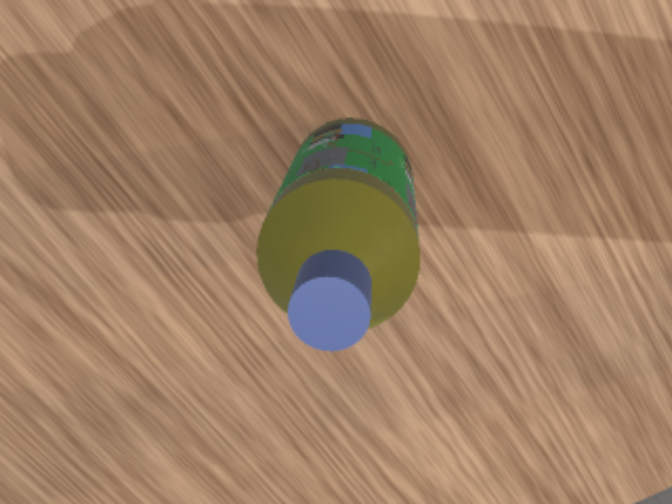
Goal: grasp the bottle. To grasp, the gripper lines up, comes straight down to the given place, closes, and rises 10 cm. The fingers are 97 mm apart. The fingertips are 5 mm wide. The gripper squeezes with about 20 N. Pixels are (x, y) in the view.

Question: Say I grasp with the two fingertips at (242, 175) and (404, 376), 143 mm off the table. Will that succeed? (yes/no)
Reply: yes
